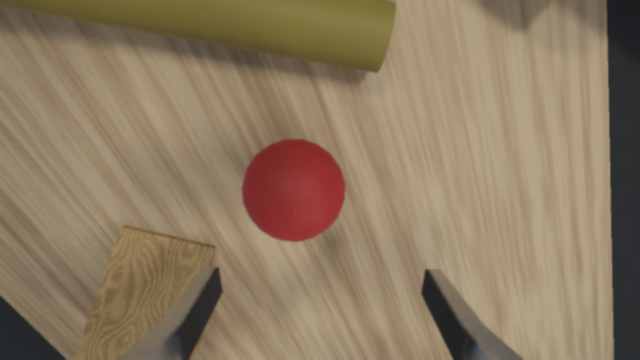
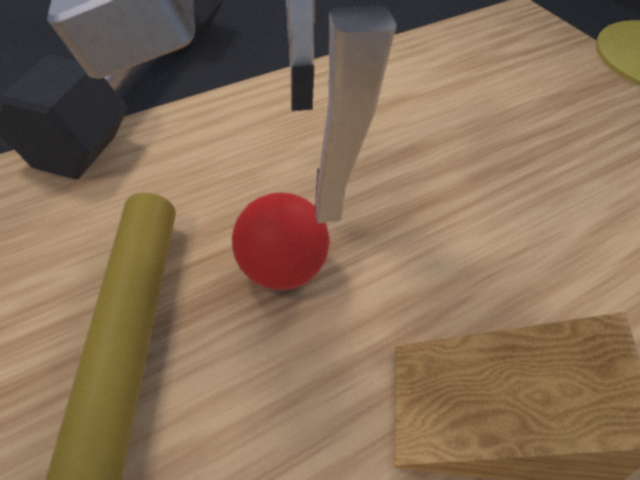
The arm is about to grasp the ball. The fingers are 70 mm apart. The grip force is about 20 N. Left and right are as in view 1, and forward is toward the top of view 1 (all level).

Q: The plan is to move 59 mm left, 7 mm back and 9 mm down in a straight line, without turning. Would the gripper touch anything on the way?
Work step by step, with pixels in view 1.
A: Path of the gripper's tip: (321, 280) to (172, 275)
Height above the table: 66 mm to 57 mm
Nothing is in the way.
Answer: No
